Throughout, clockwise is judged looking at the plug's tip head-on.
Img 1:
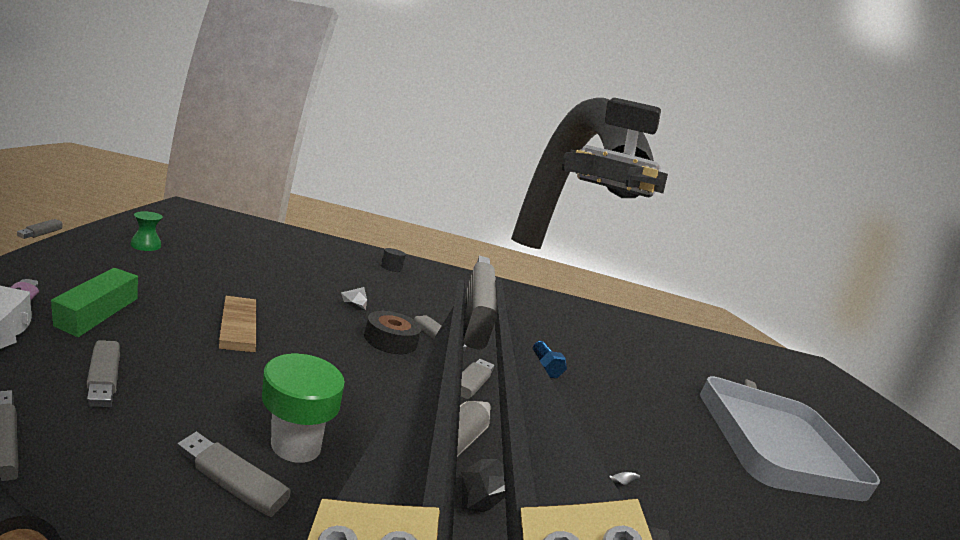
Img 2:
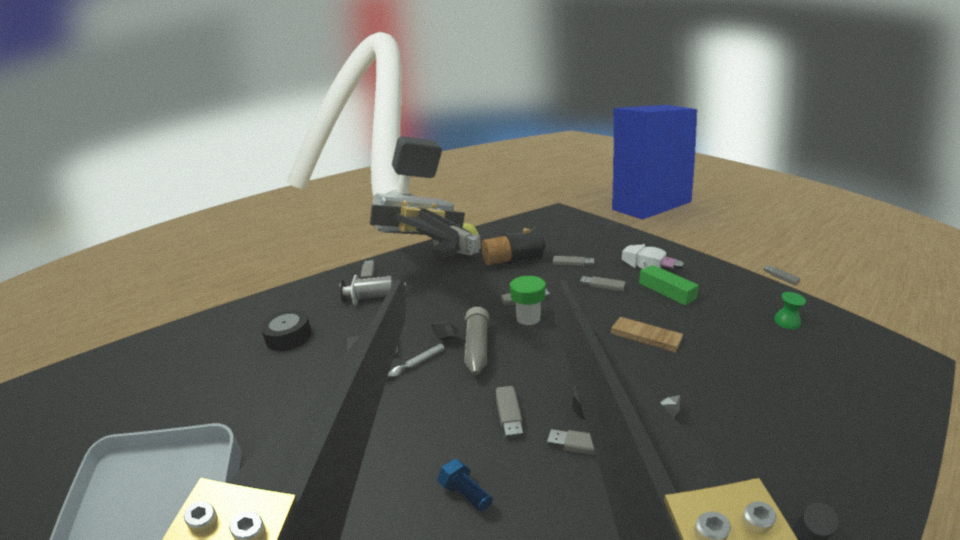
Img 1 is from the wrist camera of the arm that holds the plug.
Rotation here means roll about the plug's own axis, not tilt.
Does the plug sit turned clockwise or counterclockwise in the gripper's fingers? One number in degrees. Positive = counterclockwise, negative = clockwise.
17
